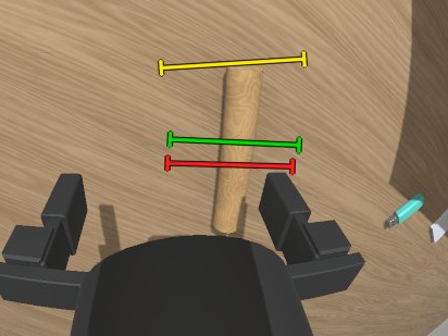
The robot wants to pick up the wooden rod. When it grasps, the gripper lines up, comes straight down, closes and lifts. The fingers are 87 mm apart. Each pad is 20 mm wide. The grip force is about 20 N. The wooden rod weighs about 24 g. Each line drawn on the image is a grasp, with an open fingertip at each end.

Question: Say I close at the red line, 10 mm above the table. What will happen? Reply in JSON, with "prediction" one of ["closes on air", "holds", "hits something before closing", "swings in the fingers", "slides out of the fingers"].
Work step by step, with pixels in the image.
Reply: Open fingertips: [167, 163] and [292, 166]
Way in: clear.
The fingers overlap it by 11 mm from their tips.
Width at the pads: 21 mm
Once gripped, the pads press on it head-on.
Weight: about 24 g
Center of mass: [236, 156], 7 mm horizontally from the middle of where it's gripped
The pads can hold that.
Answer: {"prediction": "holds"}
